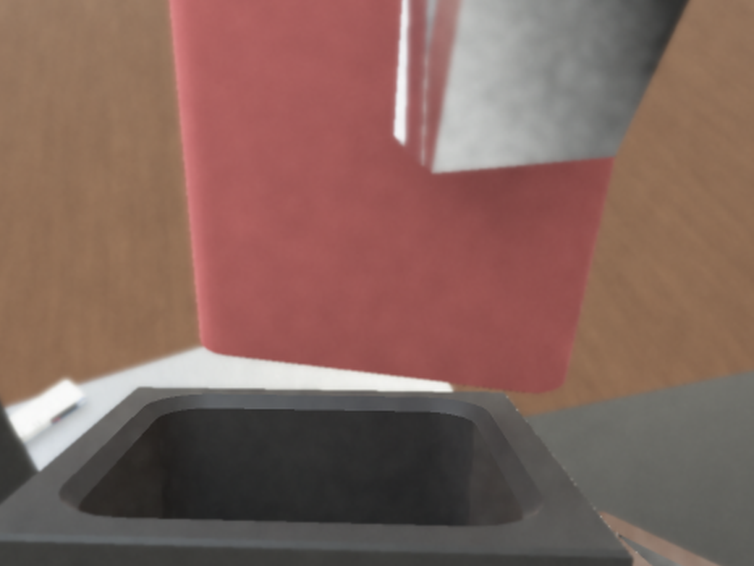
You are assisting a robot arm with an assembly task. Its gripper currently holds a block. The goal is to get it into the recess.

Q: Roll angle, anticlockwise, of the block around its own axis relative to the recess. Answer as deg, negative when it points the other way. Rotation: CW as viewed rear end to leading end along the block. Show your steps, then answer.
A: Across its leading end, its midline runs from [244, 277] to [562, 309]
Matched to the recess, that would run from [238, 288] to [559, 296]
So it's rolled about 10° clockwise
Answer: -10
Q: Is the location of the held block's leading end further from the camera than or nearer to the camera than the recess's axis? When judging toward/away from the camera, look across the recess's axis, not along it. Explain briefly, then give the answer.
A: Leading end at [397, 292], recess at [307, 443]
Gap along the axis ≈ 14.1 mm
Pushed straight in, it lands at [392, 427]
Its miss has a component of 17.1 px further from the camera
Scale that way ≈ 2.8 px/mm
Offset = 17.1 / 2.8 = 6.1 mm
Answer: further
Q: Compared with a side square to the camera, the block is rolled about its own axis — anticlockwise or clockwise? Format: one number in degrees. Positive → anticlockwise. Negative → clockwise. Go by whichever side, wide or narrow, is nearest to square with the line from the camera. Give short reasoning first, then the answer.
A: Across its leading end, its midline runs from [244, 277] to [562, 309]
Square to the camera, that would run from [239, 284] to [561, 301]
So it's rolled about 6° clockwise
Answer: -6
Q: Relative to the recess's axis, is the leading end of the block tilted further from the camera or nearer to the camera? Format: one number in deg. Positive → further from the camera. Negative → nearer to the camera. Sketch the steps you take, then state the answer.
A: If it were straight, the block would be seen about 84° from end-on
It's seen about 64° from end-on
Its rear end leans 84 - 64 = 20° nearer to the camera, so its leading end points further from the camera
Answer: 20
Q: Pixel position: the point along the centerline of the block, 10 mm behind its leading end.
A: [403, 194]
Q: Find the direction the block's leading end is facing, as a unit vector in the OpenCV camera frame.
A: [0.01, 0.82, 0.58]
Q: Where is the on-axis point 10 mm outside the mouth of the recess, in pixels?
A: [307, 342]
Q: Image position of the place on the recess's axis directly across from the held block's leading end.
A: [307, 299]
